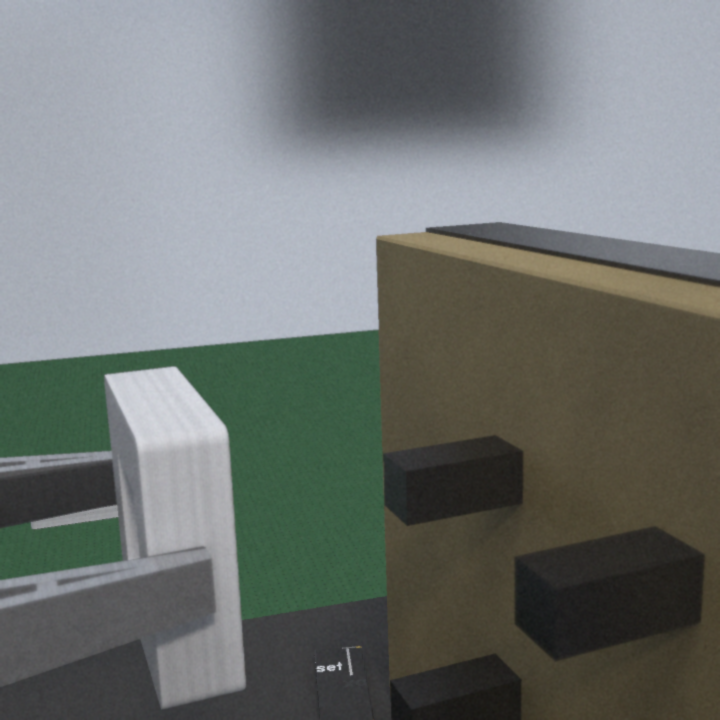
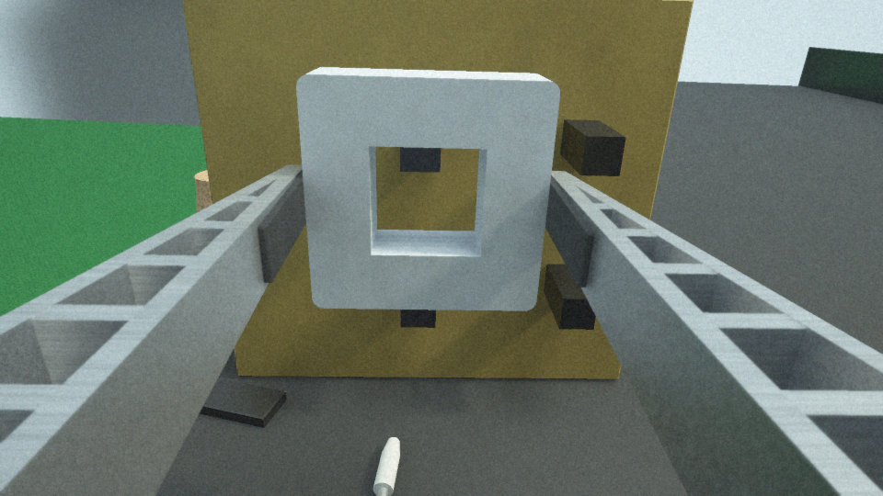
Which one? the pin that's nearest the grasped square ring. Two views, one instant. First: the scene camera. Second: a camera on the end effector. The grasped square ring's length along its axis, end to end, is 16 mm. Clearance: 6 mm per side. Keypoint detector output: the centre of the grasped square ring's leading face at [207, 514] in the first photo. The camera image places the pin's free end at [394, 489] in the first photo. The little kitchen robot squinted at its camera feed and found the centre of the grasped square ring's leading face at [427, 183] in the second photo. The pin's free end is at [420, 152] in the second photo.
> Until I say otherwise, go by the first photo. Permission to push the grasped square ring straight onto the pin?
Yes. It's lined up and straight, so guide it straight on.
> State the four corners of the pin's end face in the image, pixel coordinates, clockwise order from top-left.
[383, 453], [405, 471], [407, 526], [384, 505]
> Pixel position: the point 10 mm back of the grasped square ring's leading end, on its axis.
[160, 522]
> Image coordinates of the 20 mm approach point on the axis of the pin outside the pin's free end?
[312, 503]
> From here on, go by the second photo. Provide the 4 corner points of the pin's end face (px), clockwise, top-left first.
[400, 131], [441, 132], [440, 172], [400, 171]
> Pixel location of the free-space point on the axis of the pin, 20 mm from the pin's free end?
[419, 168]
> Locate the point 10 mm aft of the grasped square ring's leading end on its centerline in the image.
[427, 195]
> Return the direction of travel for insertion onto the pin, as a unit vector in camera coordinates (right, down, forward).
[-0.03, -0.40, 0.92]
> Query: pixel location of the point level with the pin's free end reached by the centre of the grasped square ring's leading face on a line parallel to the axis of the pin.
[426, 144]
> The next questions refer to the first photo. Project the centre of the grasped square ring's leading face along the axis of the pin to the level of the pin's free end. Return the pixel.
[397, 480]
